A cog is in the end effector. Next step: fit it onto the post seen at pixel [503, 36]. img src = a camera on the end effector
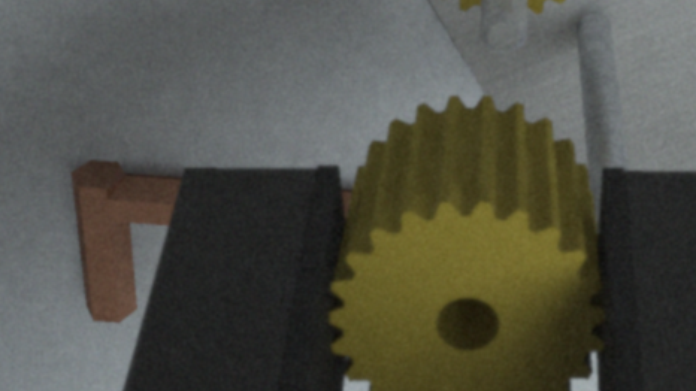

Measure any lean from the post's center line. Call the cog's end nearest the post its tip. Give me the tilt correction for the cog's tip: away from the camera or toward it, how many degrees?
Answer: Toward the camera, 7.7°
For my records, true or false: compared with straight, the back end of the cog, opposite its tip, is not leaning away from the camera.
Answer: True
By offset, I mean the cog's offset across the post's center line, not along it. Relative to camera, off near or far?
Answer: Far
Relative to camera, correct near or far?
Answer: Near
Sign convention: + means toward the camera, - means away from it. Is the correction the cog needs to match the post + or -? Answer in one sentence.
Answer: The correction is +.
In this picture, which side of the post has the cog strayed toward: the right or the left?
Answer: It has strayed toward the left.
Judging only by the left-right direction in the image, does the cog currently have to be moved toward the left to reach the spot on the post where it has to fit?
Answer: No
